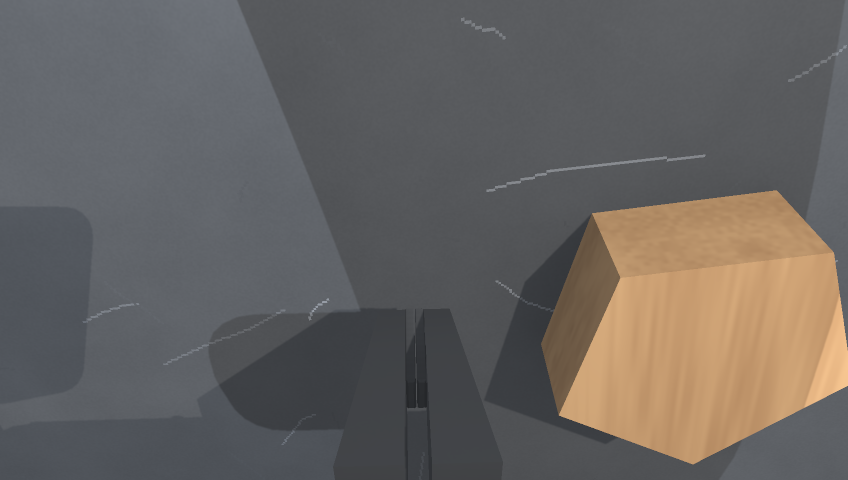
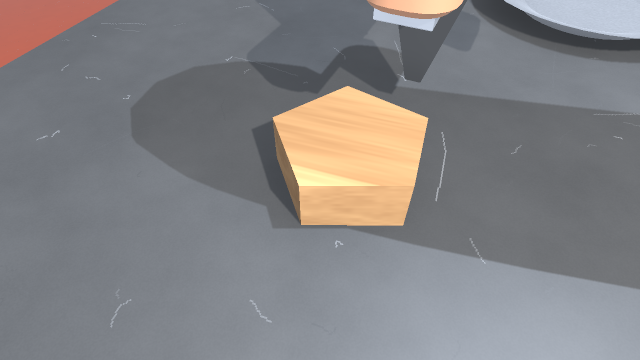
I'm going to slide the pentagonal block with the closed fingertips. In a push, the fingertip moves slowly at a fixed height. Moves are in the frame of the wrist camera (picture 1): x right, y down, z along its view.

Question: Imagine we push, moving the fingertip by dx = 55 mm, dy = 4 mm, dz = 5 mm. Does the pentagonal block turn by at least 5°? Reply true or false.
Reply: false

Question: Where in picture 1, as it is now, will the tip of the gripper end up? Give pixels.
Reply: [634, 336]

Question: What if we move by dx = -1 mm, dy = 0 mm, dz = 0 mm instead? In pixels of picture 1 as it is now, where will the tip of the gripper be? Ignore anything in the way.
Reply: [412, 321]
